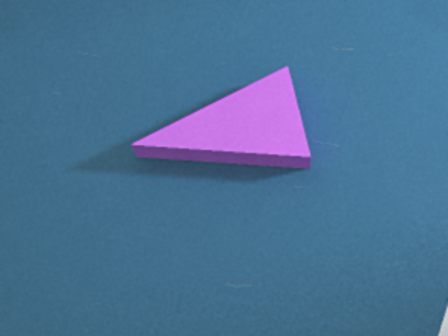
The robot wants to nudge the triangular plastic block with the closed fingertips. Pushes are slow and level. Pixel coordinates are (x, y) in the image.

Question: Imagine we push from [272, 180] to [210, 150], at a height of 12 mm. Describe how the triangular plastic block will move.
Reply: It slides, and turns clockwise by about 10° (seen from above).
